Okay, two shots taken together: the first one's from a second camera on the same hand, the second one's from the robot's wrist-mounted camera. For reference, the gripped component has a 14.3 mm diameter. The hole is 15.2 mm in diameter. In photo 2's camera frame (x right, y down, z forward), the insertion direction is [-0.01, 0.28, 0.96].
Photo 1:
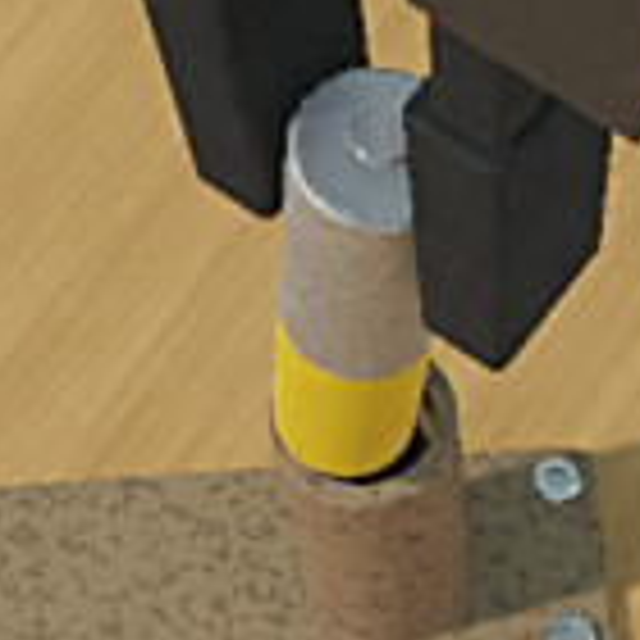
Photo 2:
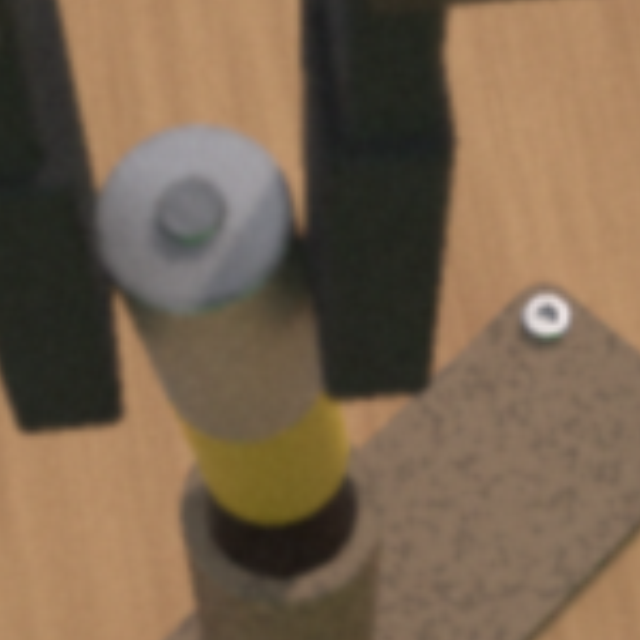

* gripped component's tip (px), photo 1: (344, 412)
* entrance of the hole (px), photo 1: (363, 418)
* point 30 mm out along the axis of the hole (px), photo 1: (339, 289)
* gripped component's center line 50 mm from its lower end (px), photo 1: (383, 144)
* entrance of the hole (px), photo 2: (281, 508)
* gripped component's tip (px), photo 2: (274, 451)
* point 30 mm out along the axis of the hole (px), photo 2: (273, 360)
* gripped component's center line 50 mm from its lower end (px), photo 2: (193, 215)
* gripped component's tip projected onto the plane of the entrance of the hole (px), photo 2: (276, 483)
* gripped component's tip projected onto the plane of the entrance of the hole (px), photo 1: (349, 438)
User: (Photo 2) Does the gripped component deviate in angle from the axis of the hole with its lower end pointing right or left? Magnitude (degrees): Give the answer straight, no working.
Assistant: right, 5°
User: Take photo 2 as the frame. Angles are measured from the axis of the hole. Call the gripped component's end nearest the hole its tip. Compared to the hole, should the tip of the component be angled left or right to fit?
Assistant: Left.
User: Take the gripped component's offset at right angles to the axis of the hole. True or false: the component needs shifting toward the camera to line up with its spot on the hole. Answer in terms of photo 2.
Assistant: True
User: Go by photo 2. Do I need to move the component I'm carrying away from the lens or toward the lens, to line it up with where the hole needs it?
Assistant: I need to move it toward the lens.
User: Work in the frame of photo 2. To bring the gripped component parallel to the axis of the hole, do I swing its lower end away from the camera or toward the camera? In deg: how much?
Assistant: toward, 6°
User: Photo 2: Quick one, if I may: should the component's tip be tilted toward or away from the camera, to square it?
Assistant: Toward
